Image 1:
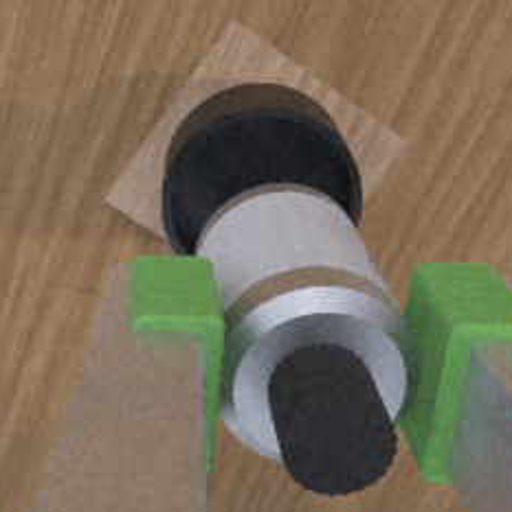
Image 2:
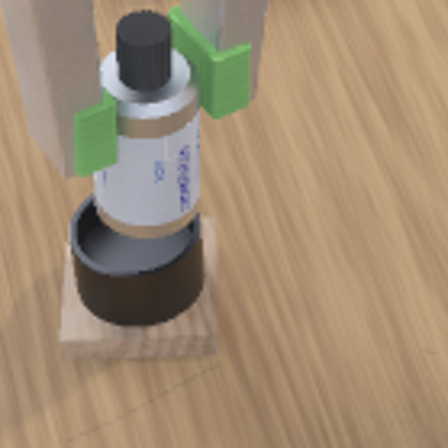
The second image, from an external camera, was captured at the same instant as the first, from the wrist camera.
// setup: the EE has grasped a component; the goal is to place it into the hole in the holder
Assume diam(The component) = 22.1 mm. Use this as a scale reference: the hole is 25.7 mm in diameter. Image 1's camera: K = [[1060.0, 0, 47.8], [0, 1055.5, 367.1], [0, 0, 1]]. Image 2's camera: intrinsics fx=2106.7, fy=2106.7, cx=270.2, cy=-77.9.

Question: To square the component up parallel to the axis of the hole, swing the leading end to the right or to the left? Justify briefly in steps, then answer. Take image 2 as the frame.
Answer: Leading end at [148, 206]
30 mm back along its center line: [145, 102]
If it were straight, that would be at [136, 103]
The difference has a component of 9.2 px to the right
At about 4.94 px/mm, that's 9.2 / 4.94 = 1.9 mm
Its tail end leans asin(1.9 / 30) = 4° that way, so its leading end points to the left
Answer: right

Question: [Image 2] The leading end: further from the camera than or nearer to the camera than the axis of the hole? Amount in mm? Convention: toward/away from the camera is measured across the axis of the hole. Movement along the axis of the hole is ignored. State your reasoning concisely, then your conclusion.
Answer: Image 2: leading end at [148, 206], hole at [134, 227]
Image 1: leading end at [273, 255], hole at [260, 205]
Let g be the gap along the axis, d the offset away from image 2's camera, and s the offset to the right in image 2
s ≈ 3.3 mm
In image 2 it looks 3.9 mm out along the axis: 0.69 g + 0.72 d = 3.9
In image 1 it looks 7.1 mm out along the axis: 0.32 g - 0.72 d + 0.62 s = 7.1
Solving: g = 8.9 mm, d = -3.1 mm
Answer: 3.1 mm nearer
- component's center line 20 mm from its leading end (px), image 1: [294, 317]
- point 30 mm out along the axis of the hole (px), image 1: [275, 284]
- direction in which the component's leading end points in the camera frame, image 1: [0.06, -0.47, 0.88]
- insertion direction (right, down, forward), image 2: [0.04, 0.78, 0.62]
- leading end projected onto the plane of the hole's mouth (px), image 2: [151, 235]
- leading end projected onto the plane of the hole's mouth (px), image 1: [269, 233]
